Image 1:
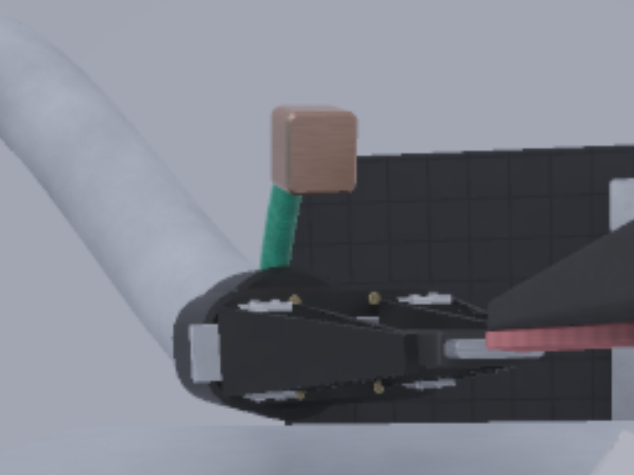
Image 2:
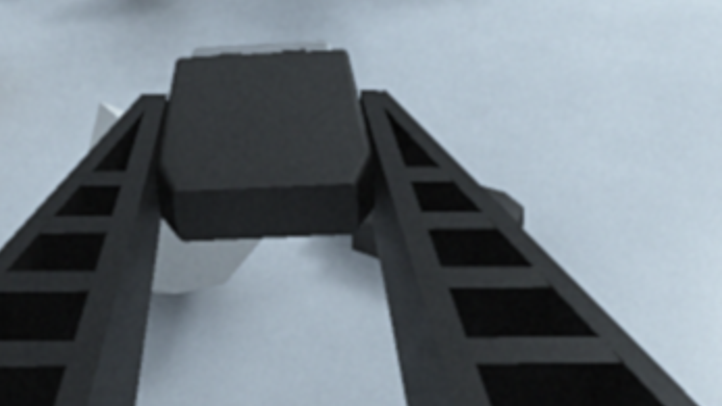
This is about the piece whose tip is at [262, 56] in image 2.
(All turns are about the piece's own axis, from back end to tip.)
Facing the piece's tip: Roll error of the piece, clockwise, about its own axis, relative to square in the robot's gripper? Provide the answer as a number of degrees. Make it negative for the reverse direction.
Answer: +2
